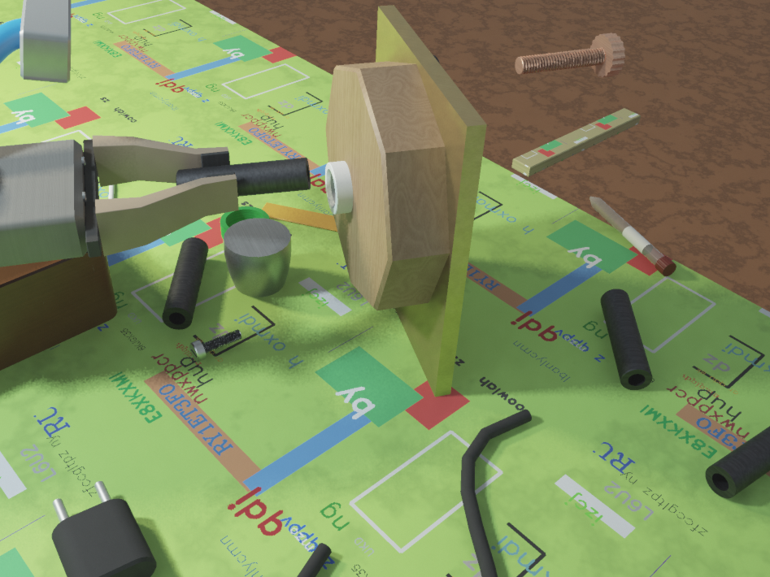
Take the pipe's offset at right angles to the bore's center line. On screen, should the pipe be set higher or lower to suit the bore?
lower
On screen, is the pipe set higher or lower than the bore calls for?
higher
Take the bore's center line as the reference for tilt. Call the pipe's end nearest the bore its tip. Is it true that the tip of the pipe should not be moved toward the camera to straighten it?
Yes
